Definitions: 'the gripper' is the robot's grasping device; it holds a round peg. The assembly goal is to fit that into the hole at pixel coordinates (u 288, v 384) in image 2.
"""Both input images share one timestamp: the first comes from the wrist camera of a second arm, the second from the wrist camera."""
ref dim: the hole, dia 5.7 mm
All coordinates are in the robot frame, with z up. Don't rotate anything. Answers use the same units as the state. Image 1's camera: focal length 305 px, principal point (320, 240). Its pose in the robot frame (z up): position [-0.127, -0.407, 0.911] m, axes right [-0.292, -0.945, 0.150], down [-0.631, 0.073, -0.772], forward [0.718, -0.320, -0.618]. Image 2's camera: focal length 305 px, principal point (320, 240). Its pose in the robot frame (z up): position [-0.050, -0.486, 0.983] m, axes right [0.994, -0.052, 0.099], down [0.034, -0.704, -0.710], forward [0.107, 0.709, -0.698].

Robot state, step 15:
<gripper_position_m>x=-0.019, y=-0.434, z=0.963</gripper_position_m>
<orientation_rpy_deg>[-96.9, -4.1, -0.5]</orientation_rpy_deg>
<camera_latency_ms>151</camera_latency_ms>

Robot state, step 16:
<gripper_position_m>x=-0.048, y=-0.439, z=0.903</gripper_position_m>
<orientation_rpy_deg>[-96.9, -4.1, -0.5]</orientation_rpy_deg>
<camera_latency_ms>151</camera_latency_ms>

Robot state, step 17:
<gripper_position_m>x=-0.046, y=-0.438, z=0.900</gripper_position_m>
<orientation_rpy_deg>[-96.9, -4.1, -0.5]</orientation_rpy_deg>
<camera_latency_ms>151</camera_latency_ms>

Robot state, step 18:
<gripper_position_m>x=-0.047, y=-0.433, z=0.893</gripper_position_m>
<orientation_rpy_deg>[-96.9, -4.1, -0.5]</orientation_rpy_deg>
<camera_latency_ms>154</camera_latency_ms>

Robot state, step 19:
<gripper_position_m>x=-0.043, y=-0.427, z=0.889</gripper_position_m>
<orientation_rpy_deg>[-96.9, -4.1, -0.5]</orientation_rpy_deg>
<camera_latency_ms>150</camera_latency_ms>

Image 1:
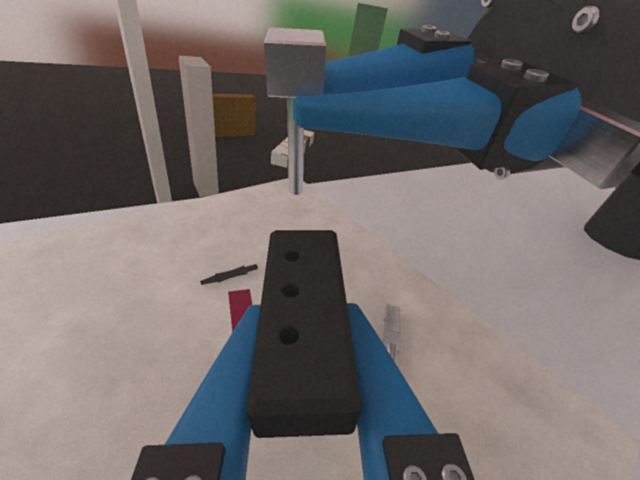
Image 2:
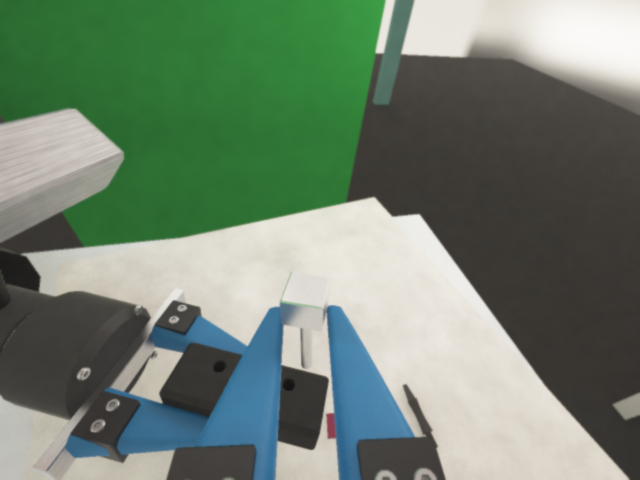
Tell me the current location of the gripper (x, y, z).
x=-0.043, y=-0.427, z=0.889
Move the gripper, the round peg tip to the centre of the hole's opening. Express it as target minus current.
x=-0.007, y=0.000, z=-0.023
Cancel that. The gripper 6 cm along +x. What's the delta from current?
x=0.060, y=0.000, z=0.000
